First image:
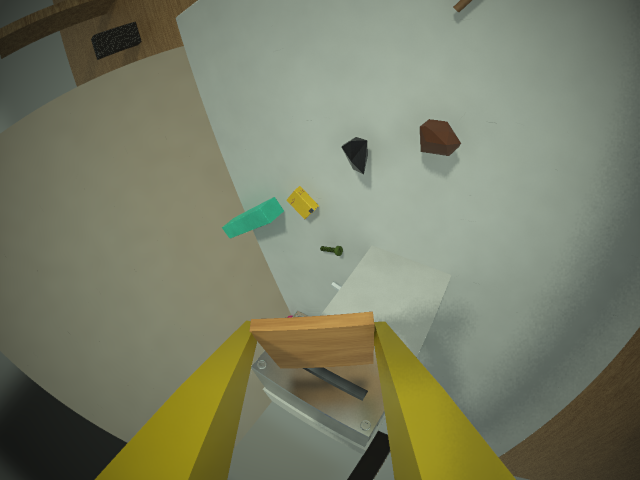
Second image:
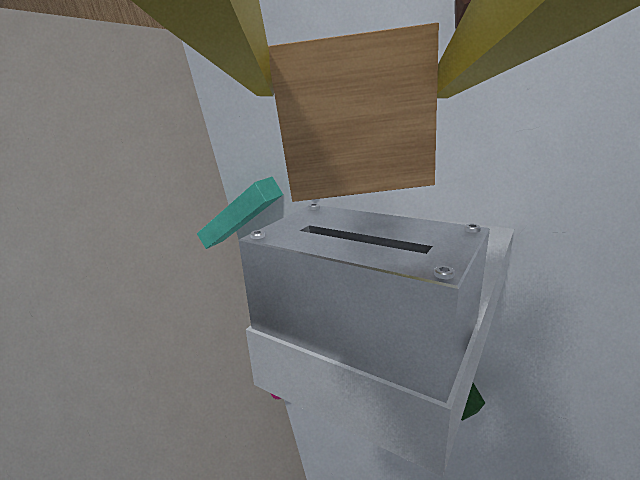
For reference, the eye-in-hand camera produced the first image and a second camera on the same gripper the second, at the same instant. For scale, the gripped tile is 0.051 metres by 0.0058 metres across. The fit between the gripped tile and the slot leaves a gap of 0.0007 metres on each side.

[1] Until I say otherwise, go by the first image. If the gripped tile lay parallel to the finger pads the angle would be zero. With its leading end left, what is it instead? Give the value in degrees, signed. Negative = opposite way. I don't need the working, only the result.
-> -8
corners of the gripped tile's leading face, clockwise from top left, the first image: (281, 359), (372, 354), (373, 363), (280, 368)
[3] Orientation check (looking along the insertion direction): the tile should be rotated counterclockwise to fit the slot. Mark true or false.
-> False
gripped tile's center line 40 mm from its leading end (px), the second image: (353, 70)
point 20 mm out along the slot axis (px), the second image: (360, 186)
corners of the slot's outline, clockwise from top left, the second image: (299, 230), (309, 225), (432, 246), (426, 253)
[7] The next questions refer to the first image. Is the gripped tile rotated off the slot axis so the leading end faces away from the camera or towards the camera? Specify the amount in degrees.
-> away, 4°
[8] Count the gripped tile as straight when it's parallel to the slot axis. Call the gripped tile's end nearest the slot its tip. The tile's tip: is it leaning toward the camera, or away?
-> away
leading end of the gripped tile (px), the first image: (326, 362)
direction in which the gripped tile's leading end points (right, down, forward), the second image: [0.12, 0.89, 0.45]
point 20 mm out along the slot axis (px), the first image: (324, 362)
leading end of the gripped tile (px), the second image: (361, 191)
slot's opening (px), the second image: (360, 237)
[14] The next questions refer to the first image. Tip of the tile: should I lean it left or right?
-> Left.
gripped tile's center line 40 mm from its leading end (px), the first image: (313, 332)
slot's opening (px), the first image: (326, 375)
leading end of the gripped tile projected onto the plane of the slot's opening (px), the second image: (362, 236)
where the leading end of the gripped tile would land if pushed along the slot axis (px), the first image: (327, 374)
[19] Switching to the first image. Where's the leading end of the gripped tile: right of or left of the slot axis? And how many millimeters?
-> right, 1 mm
